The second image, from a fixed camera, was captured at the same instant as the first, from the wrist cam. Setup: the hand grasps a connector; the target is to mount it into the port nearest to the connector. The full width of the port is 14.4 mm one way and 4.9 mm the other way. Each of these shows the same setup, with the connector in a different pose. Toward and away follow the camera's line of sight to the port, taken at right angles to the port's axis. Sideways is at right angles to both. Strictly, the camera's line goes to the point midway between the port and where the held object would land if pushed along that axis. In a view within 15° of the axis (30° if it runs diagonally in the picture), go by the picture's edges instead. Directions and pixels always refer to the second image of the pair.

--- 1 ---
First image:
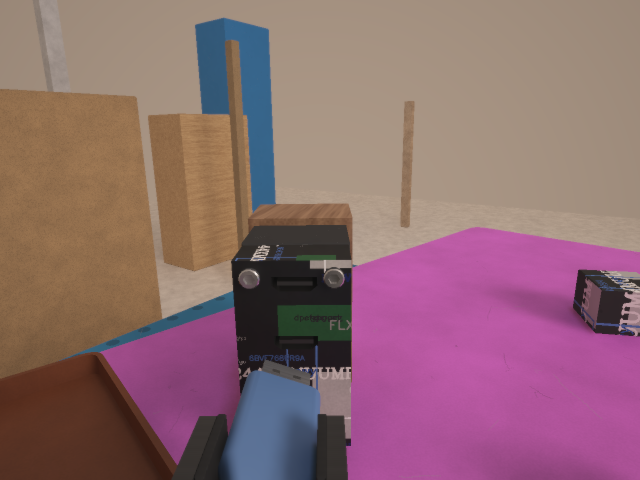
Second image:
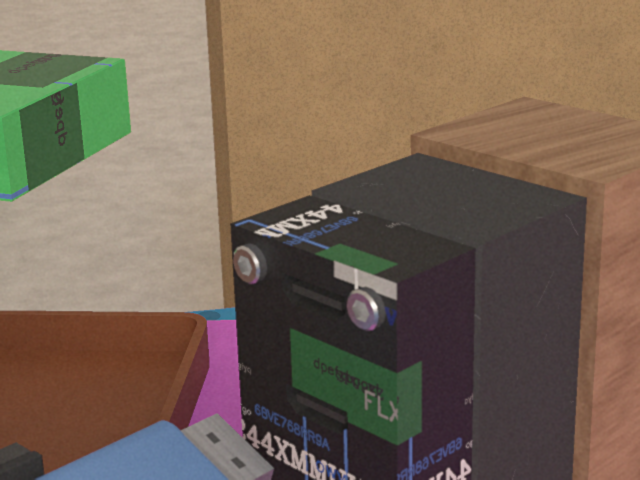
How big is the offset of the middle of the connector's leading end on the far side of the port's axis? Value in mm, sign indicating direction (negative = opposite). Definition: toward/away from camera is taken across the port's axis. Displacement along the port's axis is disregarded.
3.0
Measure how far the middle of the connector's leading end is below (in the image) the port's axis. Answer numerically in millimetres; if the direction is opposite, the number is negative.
0.3
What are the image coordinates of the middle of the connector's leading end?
[243, 449]
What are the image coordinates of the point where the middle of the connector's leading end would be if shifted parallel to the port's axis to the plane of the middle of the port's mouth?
[307, 416]
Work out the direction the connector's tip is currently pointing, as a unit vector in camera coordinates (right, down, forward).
[0.71, -0.28, 0.64]

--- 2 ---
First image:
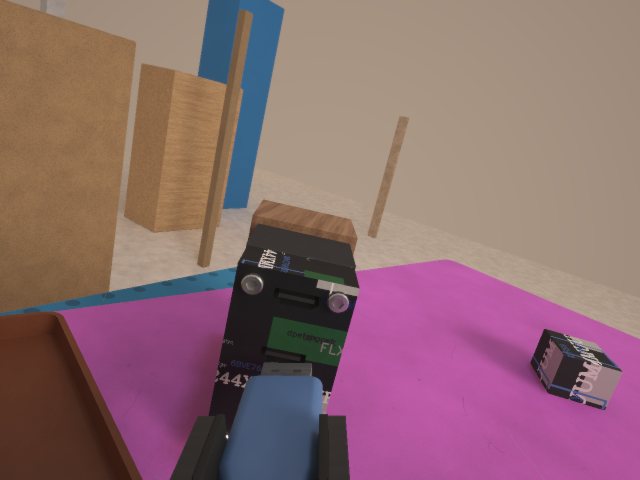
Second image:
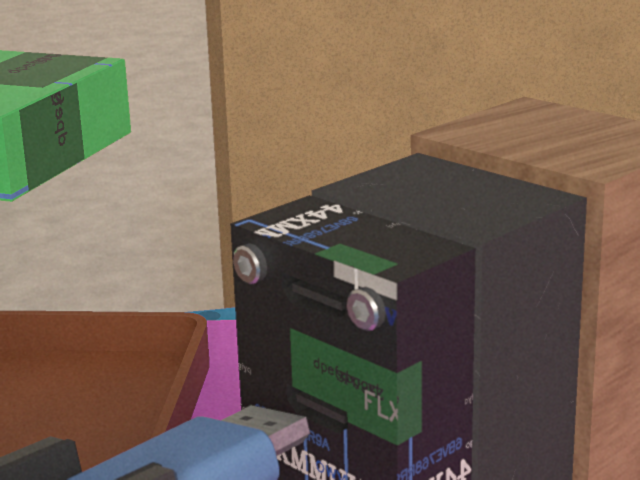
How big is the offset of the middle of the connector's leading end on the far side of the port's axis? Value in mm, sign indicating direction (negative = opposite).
-2.8
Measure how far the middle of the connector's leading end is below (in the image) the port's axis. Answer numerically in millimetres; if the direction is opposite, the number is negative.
-0.6
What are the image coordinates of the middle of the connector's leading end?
[281, 423]
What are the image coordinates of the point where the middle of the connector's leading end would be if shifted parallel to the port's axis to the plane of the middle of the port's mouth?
[324, 402]
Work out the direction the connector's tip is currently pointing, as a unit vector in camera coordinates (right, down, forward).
[0.74, -0.30, 0.61]

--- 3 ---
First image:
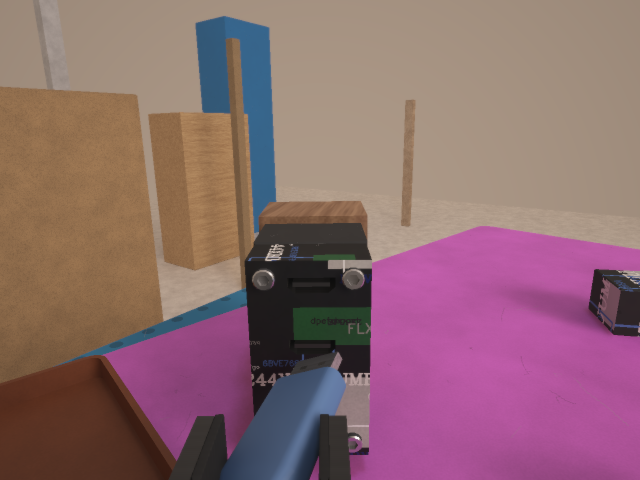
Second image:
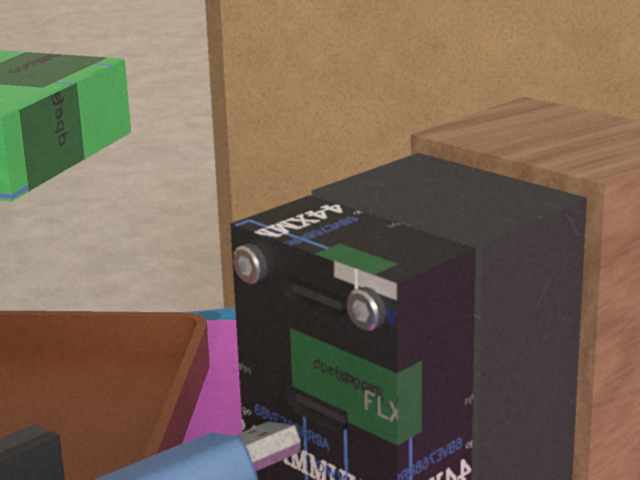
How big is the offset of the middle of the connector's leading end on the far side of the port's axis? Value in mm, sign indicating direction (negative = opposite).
-2.4
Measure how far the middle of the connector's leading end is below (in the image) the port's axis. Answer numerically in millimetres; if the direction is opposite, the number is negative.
1.5
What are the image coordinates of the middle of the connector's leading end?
[286, 436]
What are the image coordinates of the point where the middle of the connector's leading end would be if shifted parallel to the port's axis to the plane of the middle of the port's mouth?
[328, 414]
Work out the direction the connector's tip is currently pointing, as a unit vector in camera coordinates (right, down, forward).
[0.88, -0.32, 0.34]

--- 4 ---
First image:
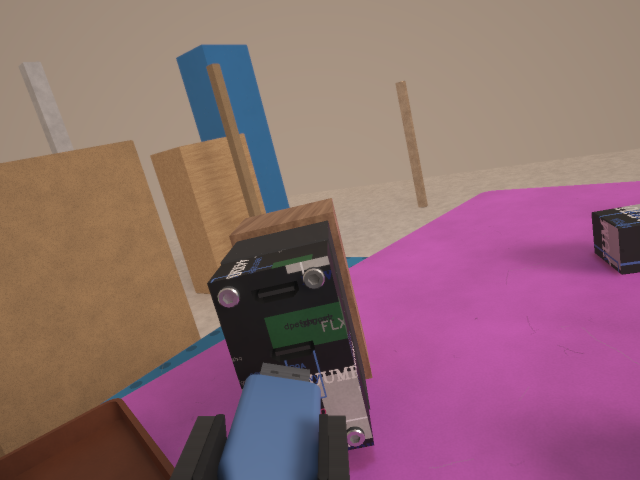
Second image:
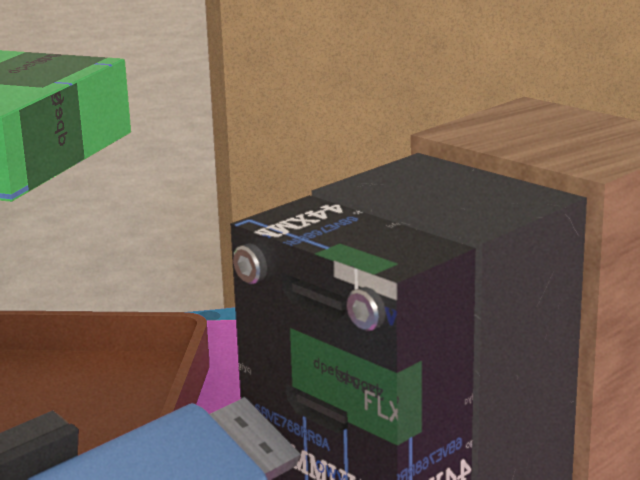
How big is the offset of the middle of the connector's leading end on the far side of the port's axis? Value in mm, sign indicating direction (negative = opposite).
2.3
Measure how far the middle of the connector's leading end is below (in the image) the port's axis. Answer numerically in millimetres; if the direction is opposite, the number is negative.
0.0
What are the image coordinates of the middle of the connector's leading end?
[270, 434]
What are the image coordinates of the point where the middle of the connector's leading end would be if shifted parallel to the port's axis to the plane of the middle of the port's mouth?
[309, 414]
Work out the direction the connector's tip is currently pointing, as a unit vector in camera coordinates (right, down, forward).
[0.71, -0.28, 0.64]
